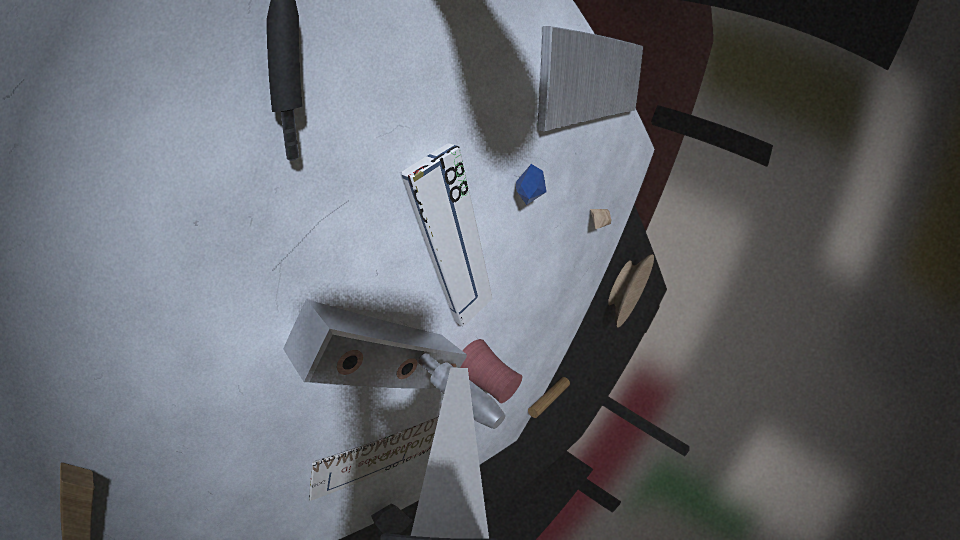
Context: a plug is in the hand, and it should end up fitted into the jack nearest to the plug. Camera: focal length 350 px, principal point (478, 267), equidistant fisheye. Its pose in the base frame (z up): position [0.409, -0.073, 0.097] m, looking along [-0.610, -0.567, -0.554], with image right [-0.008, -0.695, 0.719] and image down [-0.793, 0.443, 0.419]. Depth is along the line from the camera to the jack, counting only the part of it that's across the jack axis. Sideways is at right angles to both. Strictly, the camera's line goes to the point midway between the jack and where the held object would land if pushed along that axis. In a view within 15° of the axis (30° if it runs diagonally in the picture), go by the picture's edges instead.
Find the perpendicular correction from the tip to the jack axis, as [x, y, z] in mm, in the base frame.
[-0.3, 8.0, 0.0]
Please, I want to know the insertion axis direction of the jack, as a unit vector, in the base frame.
[0.00, 0.00, -1.00]
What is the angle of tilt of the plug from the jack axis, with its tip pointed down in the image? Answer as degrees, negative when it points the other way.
0
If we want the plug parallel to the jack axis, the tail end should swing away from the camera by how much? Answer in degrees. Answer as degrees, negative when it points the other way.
0
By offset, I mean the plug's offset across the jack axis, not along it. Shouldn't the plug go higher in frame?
No
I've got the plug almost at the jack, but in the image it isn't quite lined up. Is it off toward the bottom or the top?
top
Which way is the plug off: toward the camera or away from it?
Away from the camera, 2.5 mm.
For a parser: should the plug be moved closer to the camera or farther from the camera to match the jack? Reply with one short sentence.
It should be moved closer to the camera.
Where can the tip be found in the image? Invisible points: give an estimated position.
(422, 357)
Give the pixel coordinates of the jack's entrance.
(407, 368)
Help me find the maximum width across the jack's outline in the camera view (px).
15 px
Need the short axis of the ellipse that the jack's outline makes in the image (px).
8 px
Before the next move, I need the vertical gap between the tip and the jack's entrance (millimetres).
0.2 mm
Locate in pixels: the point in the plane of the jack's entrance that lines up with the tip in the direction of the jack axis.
(422, 357)
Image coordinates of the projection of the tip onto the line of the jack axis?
(407, 369)
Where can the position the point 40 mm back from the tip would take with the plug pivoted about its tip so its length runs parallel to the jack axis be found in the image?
(496, 419)
